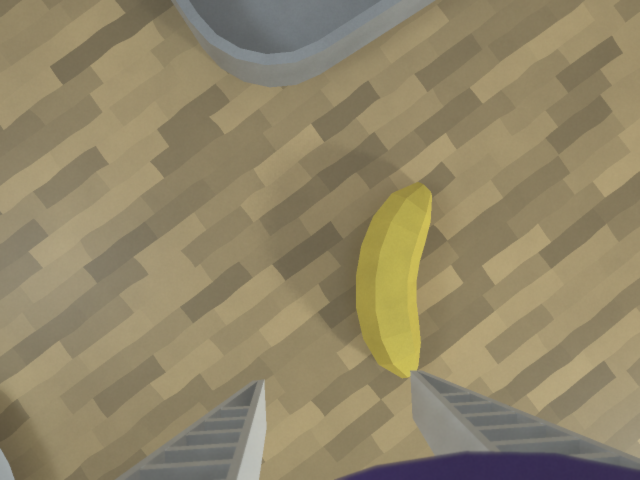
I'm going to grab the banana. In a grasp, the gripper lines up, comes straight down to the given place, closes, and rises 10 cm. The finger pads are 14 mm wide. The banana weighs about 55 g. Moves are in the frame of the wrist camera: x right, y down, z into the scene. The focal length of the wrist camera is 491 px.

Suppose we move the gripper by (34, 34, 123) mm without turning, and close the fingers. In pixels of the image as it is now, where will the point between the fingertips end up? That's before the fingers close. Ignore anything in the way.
(391, 387)

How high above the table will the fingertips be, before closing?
12 mm

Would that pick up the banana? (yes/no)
no
